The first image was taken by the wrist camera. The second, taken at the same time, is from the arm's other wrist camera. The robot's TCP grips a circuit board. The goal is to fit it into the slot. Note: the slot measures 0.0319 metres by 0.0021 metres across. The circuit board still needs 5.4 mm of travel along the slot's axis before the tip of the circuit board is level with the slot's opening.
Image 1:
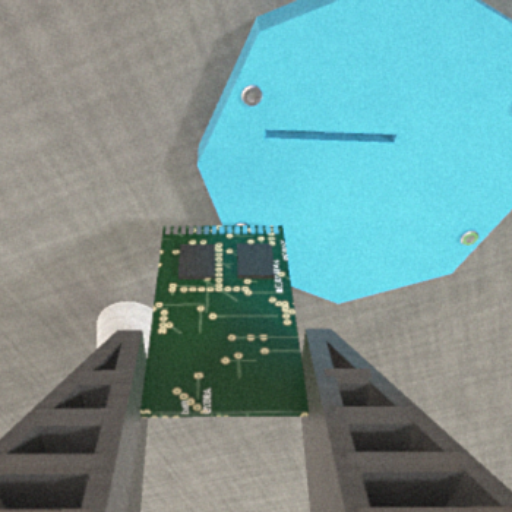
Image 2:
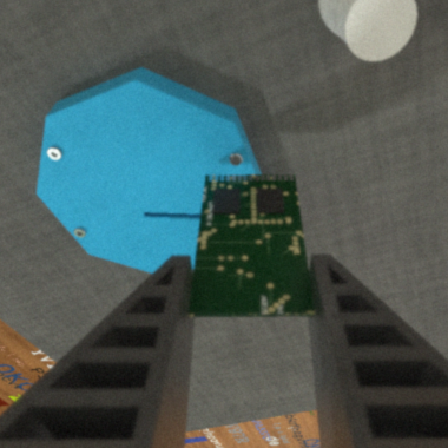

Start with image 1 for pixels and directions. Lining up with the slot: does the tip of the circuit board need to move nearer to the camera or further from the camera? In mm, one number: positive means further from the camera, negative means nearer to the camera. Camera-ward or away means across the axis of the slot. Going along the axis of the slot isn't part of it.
-16.7

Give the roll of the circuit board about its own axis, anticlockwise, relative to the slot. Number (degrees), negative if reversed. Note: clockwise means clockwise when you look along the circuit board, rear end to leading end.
3

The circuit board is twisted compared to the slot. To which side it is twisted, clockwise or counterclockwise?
Counterclockwise

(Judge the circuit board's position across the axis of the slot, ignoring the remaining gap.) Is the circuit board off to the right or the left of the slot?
It's off to the left.
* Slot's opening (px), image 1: (330, 137)
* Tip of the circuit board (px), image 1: (223, 227)
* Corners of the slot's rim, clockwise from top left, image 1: (265, 130), (396, 135), (394, 143), (265, 138)
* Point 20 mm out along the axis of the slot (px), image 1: (343, 178)
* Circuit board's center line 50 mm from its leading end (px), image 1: (224, 366)
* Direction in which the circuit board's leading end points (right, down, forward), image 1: [0.00, -0.71, 0.70]
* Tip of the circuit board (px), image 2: (250, 176)
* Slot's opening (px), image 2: (184, 216)
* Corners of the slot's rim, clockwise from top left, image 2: (144, 213), (224, 215), (224, 219), (144, 217)
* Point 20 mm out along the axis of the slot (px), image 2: (178, 250)
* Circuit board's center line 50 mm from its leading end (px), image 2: (251, 279)
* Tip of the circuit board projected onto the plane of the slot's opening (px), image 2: (250, 168)
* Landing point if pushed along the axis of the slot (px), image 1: (223, 216)
